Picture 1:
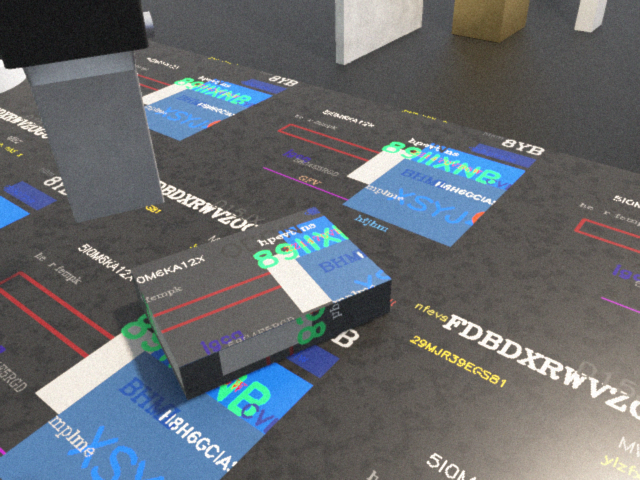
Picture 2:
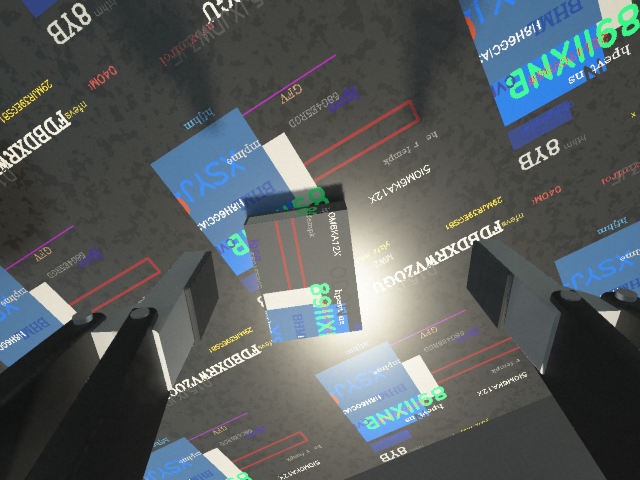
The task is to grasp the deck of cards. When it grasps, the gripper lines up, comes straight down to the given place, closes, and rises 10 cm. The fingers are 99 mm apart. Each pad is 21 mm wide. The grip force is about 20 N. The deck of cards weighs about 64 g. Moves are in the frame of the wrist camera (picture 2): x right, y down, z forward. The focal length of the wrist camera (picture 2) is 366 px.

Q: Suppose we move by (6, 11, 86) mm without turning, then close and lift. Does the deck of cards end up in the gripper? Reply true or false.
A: false

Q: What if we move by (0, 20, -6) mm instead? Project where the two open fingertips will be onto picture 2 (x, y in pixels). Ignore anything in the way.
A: (211, 331) and (475, 320)

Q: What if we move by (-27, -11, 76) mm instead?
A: (206, 244) and (372, 238)

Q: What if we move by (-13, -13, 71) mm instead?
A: (229, 241) and (398, 234)

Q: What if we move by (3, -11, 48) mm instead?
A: (247, 245) and (437, 237)

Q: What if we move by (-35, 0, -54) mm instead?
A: (3, 298) and (415, 281)

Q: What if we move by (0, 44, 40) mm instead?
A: (238, 356) and (436, 347)

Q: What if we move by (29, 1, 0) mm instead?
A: (291, 278) and (544, 268)
